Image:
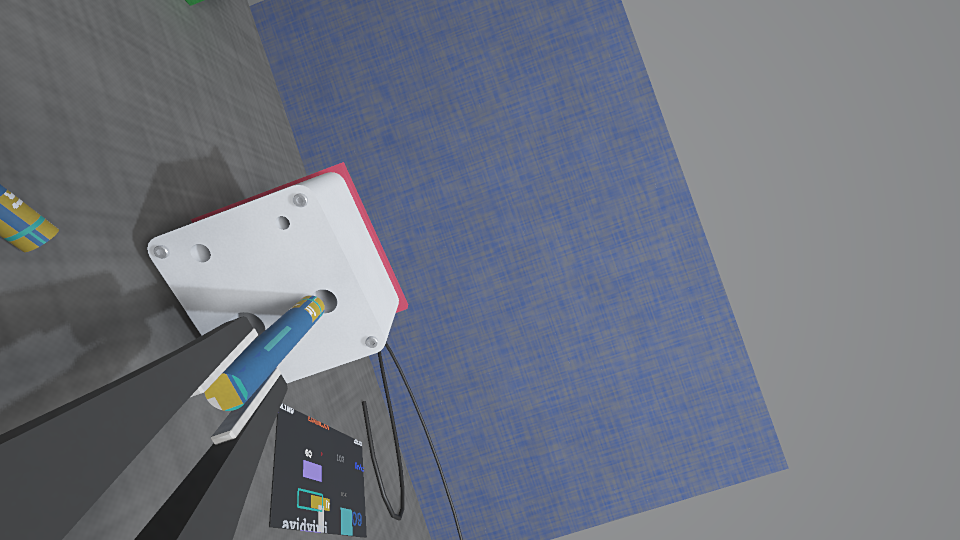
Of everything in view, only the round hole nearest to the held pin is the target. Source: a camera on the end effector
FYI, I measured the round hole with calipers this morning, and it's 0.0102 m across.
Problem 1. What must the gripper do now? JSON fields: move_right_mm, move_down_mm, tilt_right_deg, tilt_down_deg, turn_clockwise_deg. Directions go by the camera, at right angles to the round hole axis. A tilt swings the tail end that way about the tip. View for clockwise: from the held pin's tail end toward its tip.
{"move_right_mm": 4.4, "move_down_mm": -1.6, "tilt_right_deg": -1, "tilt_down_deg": 6, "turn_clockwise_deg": 0}
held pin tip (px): (311, 307)
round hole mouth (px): (324, 301)
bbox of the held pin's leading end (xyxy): [298, 295, 324, 319]
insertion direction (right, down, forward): [-0.05, -0.33, 0.94]
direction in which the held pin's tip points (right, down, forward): [-0.06, -0.24, 0.97]
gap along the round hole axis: 2.0 mm
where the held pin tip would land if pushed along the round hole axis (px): (313, 305)
